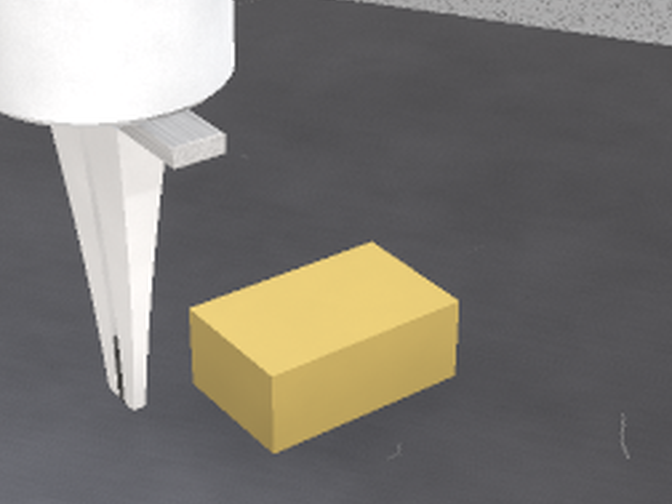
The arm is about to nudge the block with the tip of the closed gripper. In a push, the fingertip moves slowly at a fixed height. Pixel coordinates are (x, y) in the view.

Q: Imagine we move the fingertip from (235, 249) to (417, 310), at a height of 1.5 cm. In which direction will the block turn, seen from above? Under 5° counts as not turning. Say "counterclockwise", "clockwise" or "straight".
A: clockwise
